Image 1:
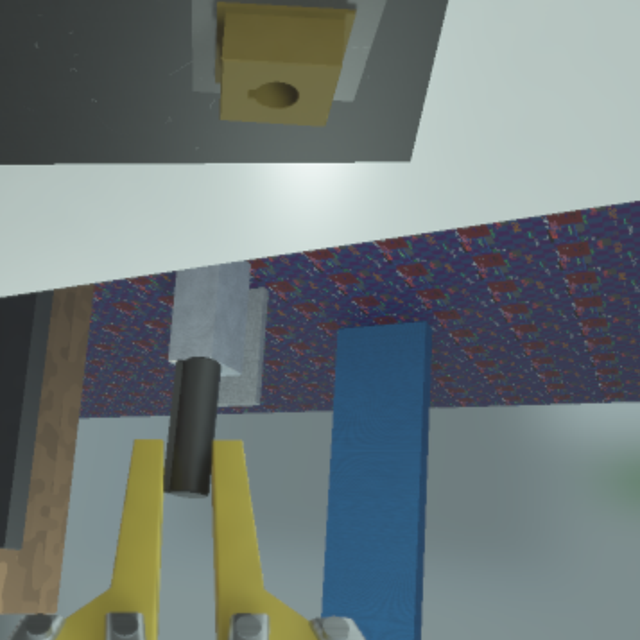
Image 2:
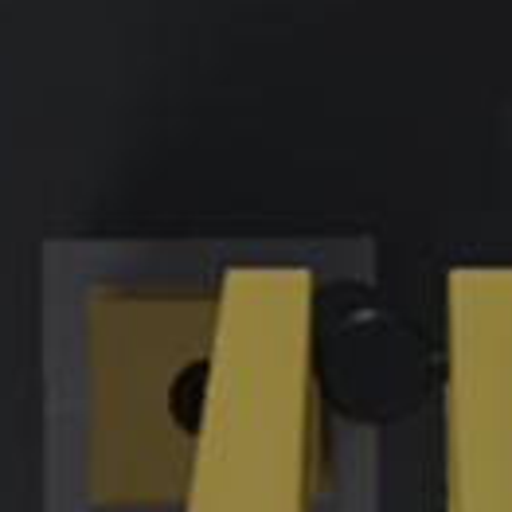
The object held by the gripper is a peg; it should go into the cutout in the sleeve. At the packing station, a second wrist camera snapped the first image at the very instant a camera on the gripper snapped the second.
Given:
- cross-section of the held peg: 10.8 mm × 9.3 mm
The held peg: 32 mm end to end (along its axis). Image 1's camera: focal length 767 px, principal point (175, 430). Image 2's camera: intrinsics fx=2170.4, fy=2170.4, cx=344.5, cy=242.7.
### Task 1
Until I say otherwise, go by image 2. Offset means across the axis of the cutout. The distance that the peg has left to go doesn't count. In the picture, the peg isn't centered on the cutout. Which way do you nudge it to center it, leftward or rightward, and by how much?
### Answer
Leftward, 12.0 mm

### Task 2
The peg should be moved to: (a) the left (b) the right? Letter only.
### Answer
a

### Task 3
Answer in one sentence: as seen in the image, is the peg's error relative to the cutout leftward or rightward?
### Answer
Its error is rightward.

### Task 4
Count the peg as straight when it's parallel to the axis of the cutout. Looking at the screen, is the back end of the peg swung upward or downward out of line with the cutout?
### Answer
downward

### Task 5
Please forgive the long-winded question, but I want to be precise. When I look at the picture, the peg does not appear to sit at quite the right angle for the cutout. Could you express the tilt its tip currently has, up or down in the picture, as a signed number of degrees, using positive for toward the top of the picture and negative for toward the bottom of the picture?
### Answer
+4°

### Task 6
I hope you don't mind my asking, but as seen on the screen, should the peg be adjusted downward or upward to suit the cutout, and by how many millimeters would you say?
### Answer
Downward, 10.9 mm

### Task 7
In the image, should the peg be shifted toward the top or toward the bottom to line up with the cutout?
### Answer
Toward the bottom
